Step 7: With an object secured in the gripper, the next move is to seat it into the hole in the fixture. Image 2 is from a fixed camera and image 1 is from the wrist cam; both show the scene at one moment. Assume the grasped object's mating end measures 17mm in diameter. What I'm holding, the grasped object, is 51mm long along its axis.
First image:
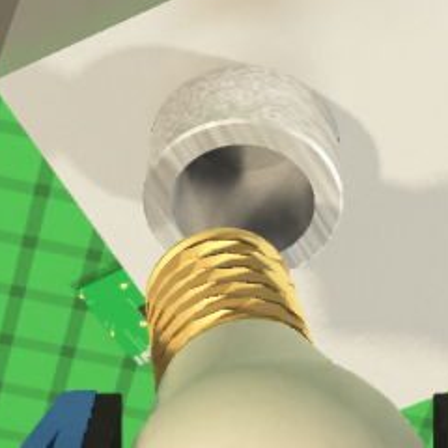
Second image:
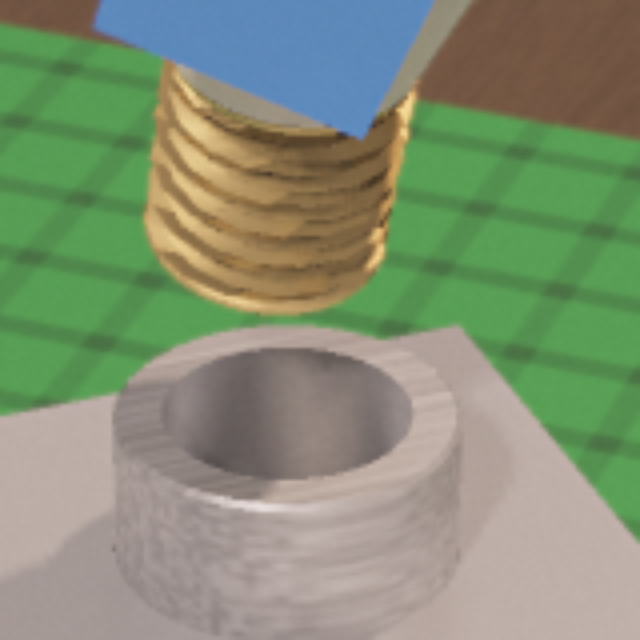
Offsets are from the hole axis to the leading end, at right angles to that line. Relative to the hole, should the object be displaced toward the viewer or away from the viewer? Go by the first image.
Toward the viewer
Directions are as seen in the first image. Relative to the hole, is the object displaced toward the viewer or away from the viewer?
Away from the viewer
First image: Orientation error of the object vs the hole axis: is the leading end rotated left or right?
left
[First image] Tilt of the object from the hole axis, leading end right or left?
left
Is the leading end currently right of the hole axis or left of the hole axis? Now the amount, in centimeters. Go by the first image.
left, 0.25 cm
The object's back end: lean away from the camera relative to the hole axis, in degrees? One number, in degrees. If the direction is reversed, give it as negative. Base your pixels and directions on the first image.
-9
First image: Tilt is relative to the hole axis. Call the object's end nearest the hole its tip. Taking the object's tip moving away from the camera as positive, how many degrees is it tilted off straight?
9°
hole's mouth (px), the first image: (242, 203)
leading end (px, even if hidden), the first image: (216, 290)
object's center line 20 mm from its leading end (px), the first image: (246, 414)
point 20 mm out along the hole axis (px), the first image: (238, 330)
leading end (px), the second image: (264, 237)
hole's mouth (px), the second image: (287, 412)
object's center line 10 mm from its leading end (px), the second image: (281, 124)
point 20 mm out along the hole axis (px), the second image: (287, 155)
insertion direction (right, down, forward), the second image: [-0.02, 0.80, 0.60]
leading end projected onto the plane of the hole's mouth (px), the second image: (264, 390)
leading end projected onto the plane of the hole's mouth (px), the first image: (221, 216)
